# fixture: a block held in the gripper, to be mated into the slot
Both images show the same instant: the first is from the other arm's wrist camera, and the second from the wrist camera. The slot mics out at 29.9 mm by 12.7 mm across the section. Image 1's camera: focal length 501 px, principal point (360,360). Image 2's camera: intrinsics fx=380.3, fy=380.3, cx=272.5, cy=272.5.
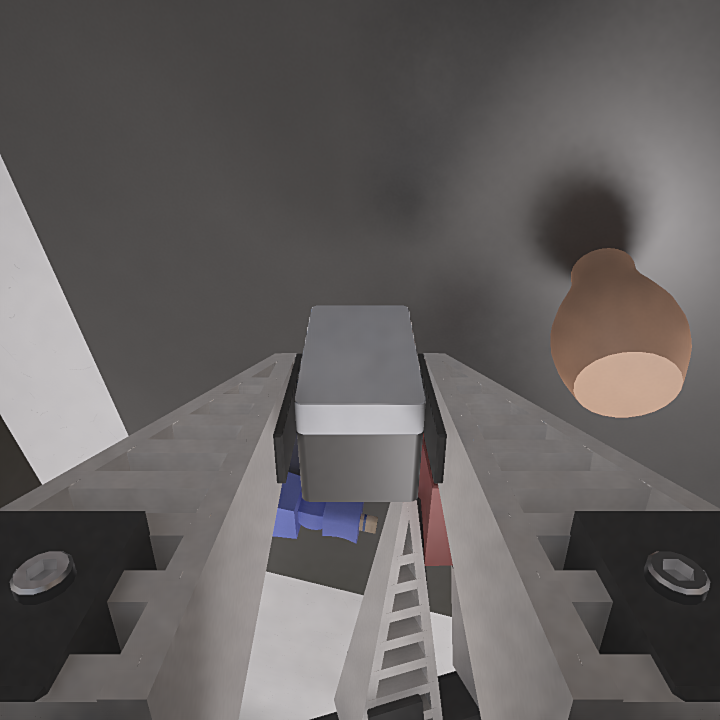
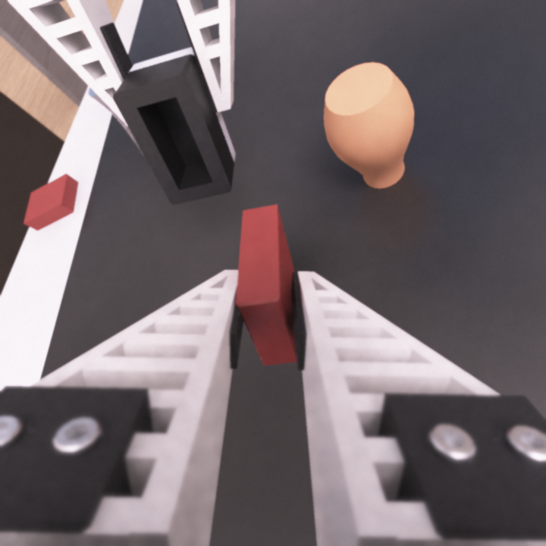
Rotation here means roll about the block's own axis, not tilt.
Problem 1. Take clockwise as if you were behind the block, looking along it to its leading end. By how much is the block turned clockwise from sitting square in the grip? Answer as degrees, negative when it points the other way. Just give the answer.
-13
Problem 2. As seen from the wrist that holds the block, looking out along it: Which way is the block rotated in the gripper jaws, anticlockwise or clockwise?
anticlockwise
